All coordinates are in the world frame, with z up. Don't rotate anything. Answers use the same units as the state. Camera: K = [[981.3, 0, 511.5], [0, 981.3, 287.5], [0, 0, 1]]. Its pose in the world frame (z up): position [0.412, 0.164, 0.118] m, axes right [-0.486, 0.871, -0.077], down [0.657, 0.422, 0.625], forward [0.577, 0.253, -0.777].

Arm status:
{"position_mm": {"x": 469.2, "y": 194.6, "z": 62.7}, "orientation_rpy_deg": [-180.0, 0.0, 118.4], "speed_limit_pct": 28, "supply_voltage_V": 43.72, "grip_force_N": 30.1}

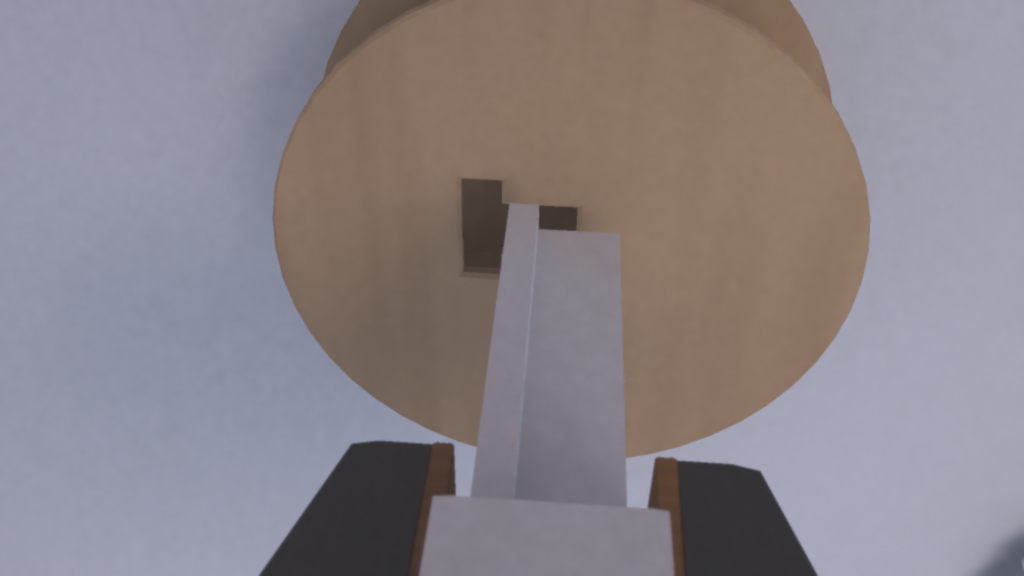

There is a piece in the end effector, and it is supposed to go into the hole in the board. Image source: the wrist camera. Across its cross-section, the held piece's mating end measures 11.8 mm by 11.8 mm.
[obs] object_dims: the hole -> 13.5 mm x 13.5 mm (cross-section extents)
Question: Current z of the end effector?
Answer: 62.7
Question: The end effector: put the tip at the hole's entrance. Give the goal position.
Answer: {"x": 474.3, "y": 191.3, "z": 55.5}
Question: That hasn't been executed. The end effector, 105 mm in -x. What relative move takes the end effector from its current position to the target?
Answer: {"x": -105.0, "y": 0.0, "z": 0.0}
